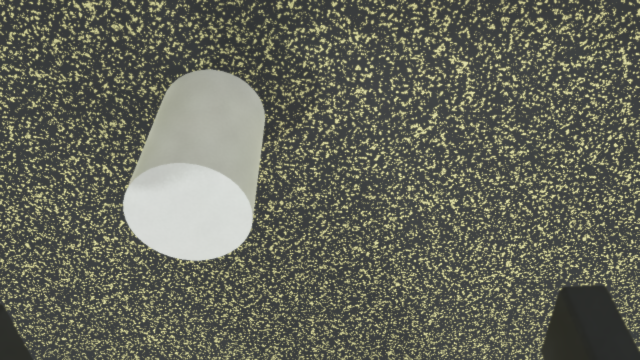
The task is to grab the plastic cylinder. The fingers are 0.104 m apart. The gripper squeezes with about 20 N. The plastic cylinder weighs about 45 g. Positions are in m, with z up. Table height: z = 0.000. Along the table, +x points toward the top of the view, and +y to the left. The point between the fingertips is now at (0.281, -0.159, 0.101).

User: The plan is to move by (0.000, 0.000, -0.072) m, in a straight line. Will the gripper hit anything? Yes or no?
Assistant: No
